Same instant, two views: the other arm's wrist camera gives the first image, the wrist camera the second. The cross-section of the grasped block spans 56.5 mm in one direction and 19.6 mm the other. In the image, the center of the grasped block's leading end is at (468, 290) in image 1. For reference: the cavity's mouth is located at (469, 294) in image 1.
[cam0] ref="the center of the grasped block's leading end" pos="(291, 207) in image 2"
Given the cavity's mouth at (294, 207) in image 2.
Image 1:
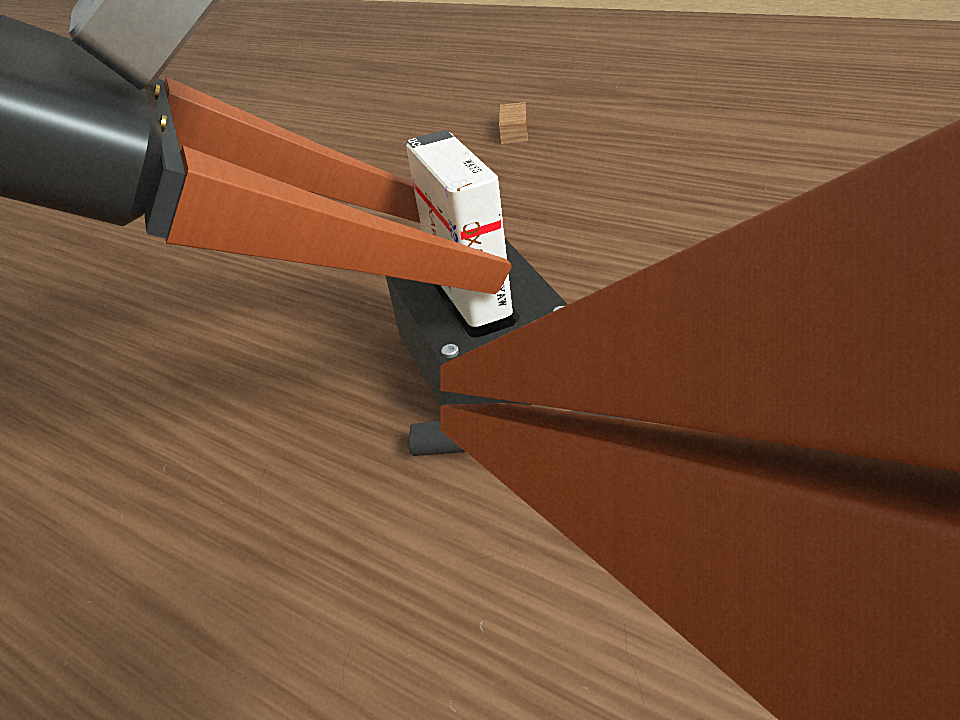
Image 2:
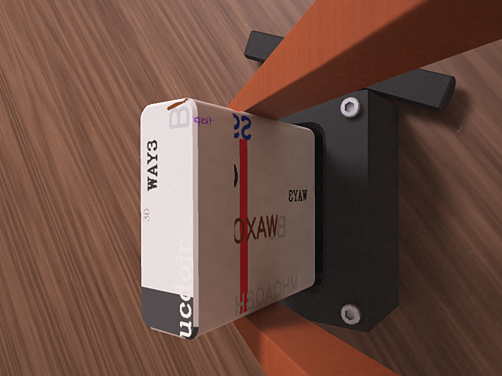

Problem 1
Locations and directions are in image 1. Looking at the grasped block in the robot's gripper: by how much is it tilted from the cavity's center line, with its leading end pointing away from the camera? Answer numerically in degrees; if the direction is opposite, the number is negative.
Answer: -0.2
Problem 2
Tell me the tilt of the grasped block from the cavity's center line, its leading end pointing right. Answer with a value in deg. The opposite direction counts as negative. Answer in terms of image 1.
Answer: -0.2
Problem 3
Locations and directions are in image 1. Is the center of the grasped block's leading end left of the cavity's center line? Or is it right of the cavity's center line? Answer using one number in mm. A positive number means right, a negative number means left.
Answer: 0
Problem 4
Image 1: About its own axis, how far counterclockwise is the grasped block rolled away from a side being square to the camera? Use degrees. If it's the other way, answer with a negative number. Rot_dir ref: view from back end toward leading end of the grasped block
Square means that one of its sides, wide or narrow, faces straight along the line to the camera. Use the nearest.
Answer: 16.9
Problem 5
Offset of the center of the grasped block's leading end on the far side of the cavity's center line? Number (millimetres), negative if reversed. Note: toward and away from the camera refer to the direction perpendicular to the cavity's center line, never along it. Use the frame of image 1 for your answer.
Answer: 0
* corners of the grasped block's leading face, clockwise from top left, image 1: (429, 267), (464, 256), (512, 315), (473, 328)
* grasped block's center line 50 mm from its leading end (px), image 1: (452, 184)
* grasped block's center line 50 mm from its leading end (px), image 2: (198, 215)
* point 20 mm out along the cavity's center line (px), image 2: (265, 209)
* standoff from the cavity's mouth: 3 mm
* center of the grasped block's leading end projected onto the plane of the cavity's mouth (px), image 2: (294, 207)
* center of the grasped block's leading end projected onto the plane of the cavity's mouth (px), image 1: (469, 294)
